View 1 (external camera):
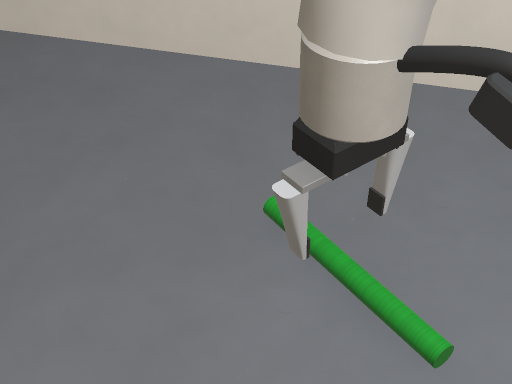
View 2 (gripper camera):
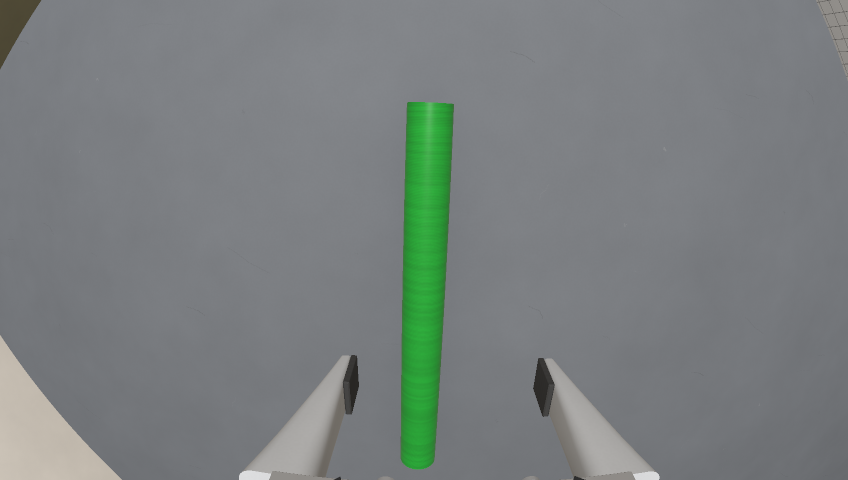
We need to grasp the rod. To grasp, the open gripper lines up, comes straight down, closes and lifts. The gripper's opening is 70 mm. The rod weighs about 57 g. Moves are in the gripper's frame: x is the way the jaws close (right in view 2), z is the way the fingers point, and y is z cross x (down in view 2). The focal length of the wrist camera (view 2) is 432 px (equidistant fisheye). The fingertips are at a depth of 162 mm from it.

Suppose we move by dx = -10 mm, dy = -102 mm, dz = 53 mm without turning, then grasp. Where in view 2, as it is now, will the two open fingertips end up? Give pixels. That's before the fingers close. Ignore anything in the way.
[349, 102] and [506, 106]

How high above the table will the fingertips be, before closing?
5 mm

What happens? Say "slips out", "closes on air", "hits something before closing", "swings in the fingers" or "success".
success

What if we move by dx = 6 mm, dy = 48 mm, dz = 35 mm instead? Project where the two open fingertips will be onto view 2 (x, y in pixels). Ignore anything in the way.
[384, 409] and [519, 410]

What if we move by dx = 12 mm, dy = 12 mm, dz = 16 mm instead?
[393, 374] and [550, 375]

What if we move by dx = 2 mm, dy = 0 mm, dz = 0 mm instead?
[362, 370] and [539, 372]
